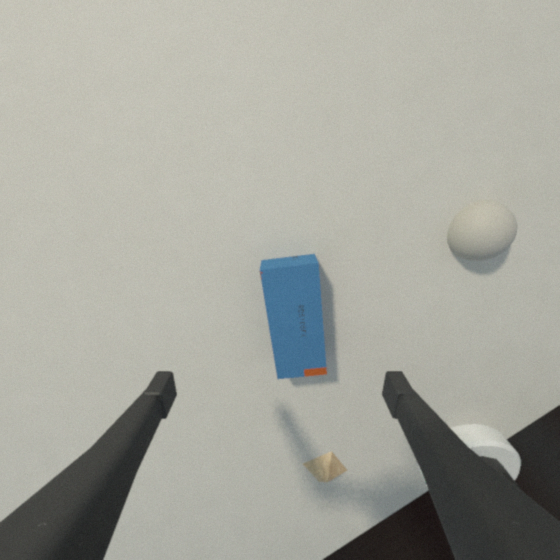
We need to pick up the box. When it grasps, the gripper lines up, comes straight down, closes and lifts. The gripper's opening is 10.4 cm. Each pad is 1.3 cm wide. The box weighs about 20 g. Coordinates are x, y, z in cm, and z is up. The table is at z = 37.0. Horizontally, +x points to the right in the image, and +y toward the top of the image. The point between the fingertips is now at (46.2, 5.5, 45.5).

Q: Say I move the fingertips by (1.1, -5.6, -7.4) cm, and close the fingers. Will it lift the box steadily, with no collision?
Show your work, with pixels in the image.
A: Open fingertips: (230, 370) and (355, 370)
Their height above the table: 1.0 cm
Way in: clear.
The fingers overlap it by 1.1 cm from their tips.
Width at the pads: 3.8 cm
Once gripped, the pads press on it head-on.
Weight: about 20 g
Center of mass: (295, 319), 4.6 cm horizontally from the middle of where it's gripped
The pads can hold that.
Answer: Yes

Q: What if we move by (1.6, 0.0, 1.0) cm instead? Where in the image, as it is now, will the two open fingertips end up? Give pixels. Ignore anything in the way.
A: (203, 399) and (426, 399)

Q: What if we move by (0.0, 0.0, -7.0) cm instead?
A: (208, 314) and (349, 314)

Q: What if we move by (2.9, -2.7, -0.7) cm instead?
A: (238, 411) and (423, 411)

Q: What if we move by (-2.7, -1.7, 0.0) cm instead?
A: (129, 409) and (328, 409)
